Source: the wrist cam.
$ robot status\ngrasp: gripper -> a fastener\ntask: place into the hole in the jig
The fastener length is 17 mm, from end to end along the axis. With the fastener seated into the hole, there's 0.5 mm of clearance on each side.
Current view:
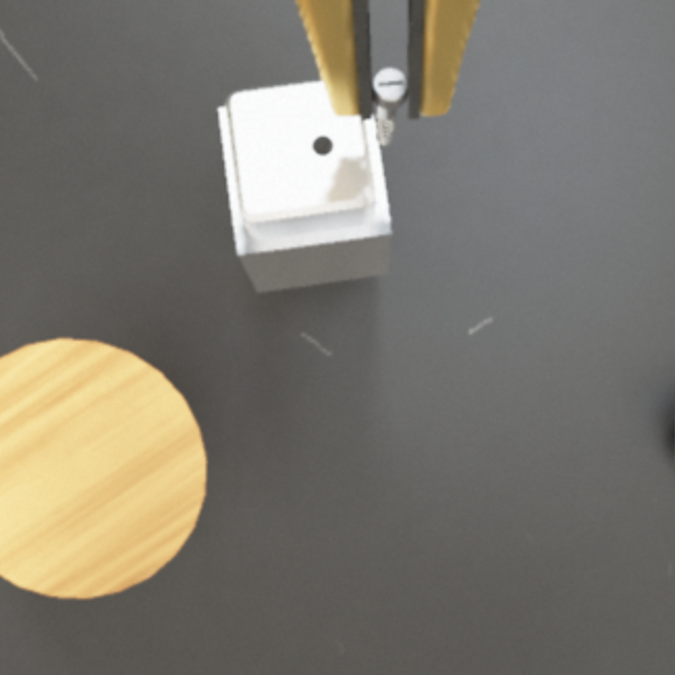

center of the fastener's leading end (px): [383, 137]
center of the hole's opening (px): [322, 145]
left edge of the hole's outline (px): [311, 146]
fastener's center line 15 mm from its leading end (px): [389, 91]
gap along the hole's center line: 1.9 mm
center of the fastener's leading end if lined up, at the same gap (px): [322, 141]
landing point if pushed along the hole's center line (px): [383, 142]
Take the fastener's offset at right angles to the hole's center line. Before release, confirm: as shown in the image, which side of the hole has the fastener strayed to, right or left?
Right
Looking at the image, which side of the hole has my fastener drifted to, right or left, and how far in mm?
Right, 10.5 mm
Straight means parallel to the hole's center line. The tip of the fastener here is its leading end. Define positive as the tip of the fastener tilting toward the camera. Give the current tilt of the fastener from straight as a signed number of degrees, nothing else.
6
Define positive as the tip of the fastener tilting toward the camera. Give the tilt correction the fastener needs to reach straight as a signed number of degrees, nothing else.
-6
